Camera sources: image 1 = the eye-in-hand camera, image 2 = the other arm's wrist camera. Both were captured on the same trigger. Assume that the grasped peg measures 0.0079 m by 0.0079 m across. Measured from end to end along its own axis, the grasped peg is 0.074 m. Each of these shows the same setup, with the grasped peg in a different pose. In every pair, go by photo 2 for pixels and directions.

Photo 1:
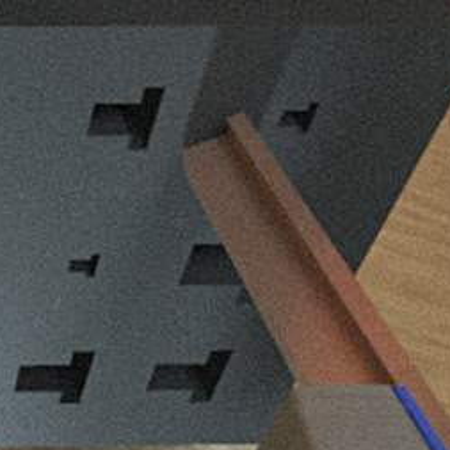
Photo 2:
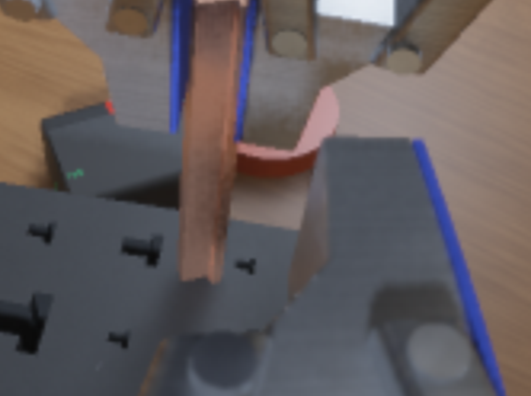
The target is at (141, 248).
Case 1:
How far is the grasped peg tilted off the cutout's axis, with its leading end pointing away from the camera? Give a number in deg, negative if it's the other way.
0.0
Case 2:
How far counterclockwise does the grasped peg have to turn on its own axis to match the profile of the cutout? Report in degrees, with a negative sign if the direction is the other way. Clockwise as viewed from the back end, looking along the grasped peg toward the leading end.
-25.8
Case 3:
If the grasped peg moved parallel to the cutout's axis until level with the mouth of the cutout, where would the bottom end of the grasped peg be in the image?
(197, 272)

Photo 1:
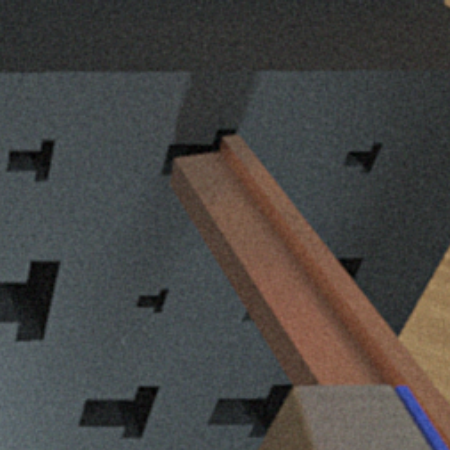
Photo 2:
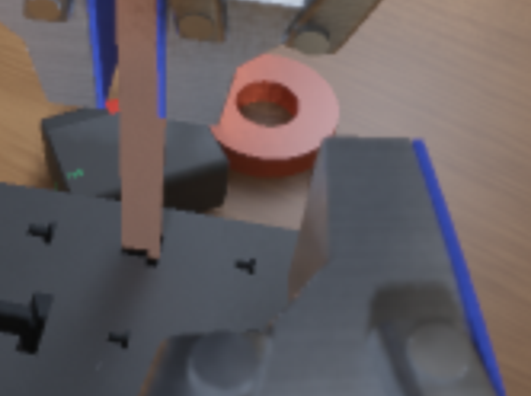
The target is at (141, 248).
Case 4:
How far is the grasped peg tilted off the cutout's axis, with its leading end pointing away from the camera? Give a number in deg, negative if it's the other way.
2.1
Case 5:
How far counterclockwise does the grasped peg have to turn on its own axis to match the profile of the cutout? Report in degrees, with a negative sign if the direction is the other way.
-7.7
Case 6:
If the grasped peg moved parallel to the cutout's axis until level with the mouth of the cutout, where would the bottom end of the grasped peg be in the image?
(141, 247)

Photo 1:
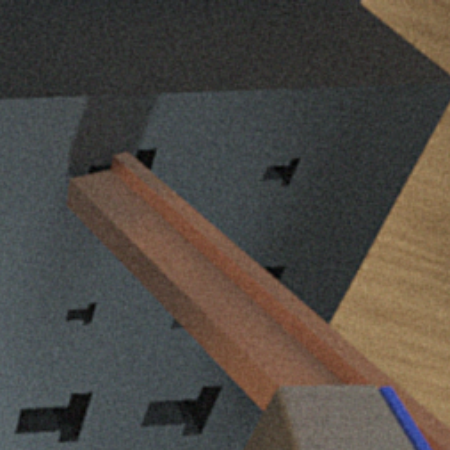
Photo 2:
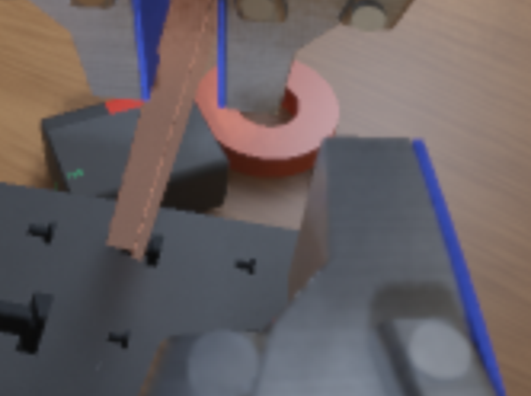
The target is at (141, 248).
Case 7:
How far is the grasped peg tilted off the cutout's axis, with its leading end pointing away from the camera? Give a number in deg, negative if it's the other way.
-0.7
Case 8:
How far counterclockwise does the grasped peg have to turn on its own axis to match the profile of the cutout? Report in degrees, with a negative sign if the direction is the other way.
-4.6
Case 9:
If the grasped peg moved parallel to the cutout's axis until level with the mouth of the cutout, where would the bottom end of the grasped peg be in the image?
(125, 245)
